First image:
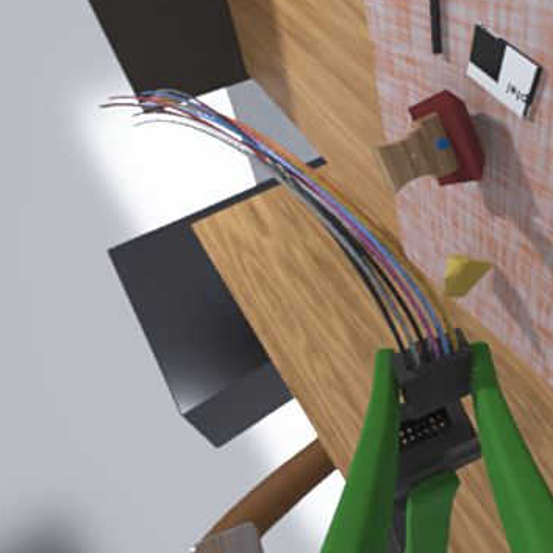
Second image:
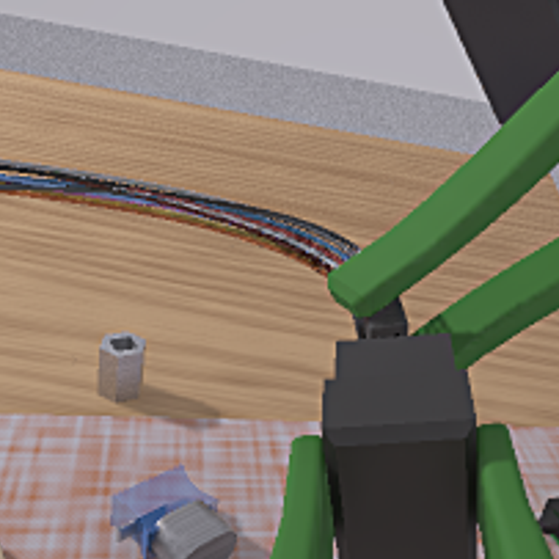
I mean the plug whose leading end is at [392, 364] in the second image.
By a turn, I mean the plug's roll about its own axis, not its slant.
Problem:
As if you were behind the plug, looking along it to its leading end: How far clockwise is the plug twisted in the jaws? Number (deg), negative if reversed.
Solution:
-20
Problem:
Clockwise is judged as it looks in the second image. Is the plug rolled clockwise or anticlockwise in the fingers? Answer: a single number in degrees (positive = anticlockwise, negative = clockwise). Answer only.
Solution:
-20
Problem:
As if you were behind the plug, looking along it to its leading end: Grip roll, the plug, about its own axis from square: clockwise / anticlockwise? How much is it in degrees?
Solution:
anticlockwise, 20°
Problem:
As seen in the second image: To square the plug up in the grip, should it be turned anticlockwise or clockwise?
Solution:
anticlockwise
